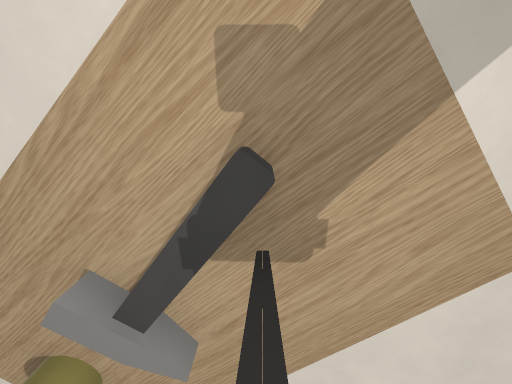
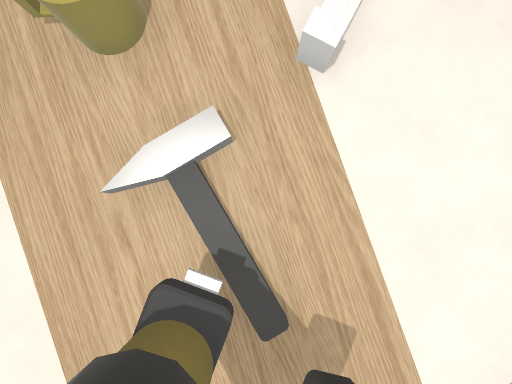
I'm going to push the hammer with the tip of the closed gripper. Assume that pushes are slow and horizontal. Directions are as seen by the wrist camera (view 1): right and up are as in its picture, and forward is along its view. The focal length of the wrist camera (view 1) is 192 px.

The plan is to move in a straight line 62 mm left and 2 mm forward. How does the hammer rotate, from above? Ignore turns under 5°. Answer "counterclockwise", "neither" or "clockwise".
counterclockwise

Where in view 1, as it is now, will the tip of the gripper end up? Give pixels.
(181, 252)

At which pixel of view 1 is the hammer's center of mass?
(126, 318)

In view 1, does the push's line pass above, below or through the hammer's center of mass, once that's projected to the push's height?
Above it

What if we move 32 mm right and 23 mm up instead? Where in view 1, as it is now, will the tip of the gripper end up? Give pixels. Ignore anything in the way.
(305, 223)
